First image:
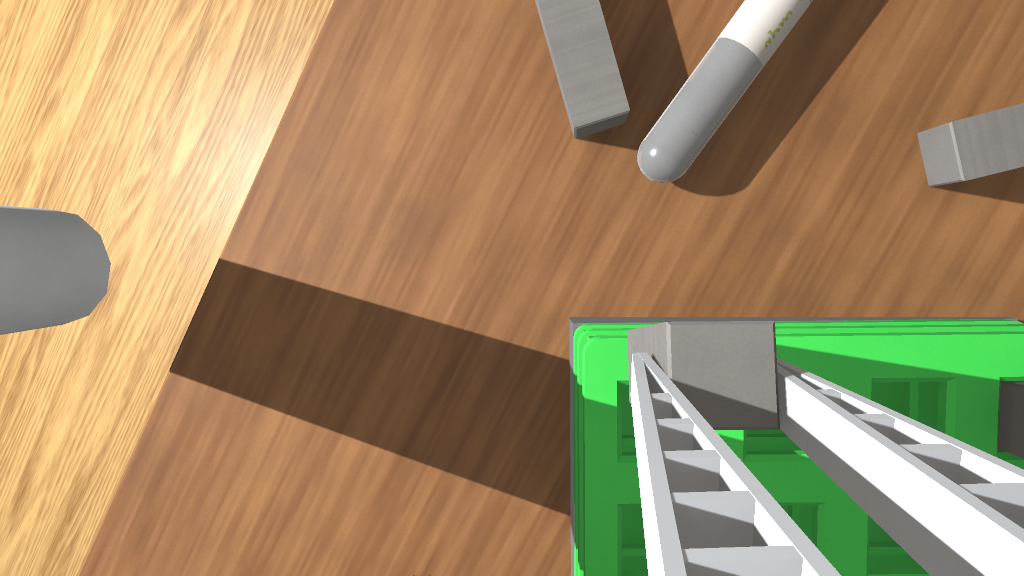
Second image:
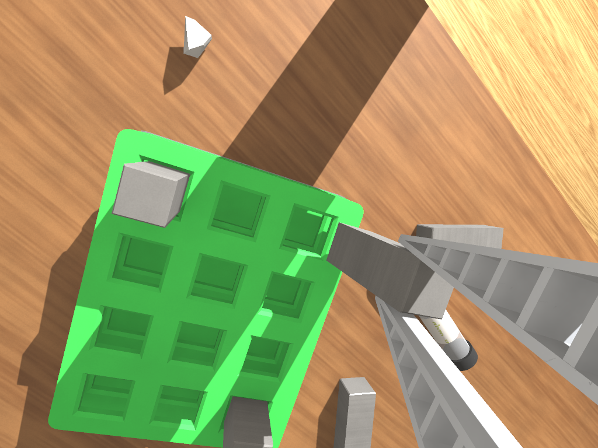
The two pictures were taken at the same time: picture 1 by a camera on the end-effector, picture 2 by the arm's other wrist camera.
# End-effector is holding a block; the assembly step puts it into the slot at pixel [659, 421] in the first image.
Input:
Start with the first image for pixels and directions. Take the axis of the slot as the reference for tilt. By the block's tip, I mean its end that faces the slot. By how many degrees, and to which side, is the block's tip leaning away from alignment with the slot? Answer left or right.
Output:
3 degrees, right

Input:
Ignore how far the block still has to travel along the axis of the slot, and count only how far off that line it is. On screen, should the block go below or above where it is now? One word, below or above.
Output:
below

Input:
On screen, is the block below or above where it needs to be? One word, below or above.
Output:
above

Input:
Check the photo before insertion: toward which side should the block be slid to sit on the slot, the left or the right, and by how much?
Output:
The right, 1.6 mm

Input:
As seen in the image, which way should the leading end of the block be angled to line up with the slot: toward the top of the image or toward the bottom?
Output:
top
